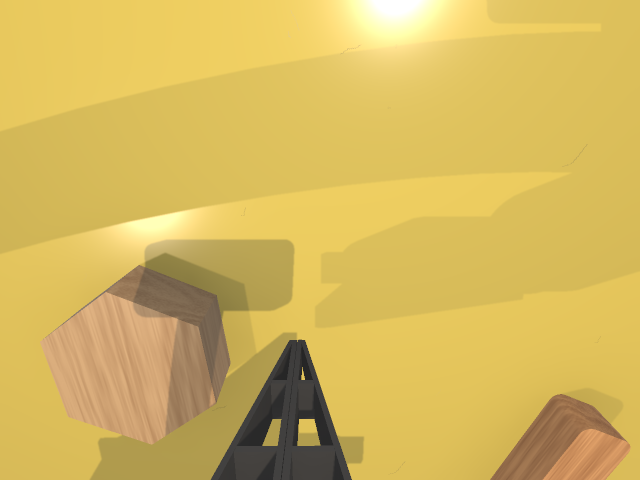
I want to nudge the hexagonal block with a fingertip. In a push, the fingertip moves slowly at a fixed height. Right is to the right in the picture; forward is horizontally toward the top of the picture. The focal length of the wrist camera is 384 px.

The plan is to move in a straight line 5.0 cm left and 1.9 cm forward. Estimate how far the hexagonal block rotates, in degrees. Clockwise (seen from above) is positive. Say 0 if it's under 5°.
-17

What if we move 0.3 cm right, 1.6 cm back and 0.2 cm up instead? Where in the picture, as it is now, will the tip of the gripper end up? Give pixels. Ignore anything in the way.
[303, 385]

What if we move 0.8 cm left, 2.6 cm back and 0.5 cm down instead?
[281, 392]

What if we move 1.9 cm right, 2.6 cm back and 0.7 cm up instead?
[341, 411]

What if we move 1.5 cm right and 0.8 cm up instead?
[332, 362]

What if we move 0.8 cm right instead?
[316, 351]
